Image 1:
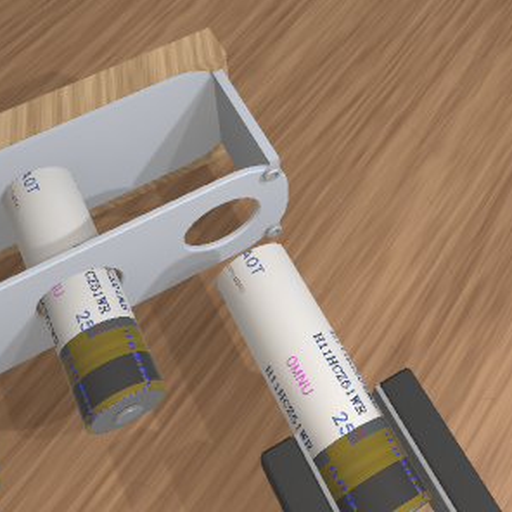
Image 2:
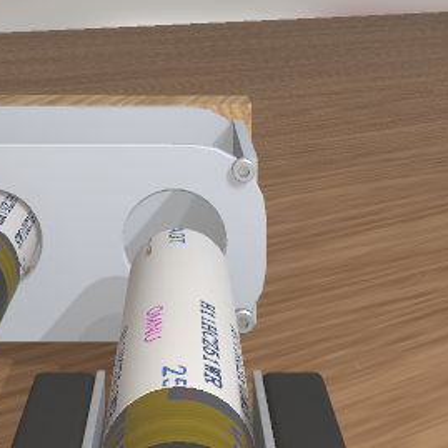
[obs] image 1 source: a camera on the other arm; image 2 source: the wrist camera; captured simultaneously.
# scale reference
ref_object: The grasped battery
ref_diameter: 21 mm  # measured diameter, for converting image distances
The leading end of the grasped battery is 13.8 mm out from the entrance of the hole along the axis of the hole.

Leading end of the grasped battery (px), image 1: (249,265)
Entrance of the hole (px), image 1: (222,225)
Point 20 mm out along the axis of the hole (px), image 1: (255,284)
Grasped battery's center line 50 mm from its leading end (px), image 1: (346,439)
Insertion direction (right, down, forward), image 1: [-0.47, -0.71, 0.53]
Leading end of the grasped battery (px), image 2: (179,278)
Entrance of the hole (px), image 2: (173,242)
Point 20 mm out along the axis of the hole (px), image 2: (172,286)
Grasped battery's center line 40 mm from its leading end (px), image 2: (178,411)
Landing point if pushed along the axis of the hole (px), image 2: (179,248)
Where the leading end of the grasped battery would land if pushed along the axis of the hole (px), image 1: (227,225)

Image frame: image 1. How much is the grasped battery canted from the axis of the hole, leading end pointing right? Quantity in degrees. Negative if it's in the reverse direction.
0

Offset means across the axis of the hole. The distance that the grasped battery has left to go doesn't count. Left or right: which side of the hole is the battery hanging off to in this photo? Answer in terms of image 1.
right

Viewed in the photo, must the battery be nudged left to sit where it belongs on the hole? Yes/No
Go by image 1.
Yes

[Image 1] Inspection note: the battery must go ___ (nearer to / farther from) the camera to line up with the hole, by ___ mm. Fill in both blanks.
Nearer to, 2 mm

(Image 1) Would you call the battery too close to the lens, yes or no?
No

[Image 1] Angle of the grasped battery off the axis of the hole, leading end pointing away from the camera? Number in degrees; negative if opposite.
0
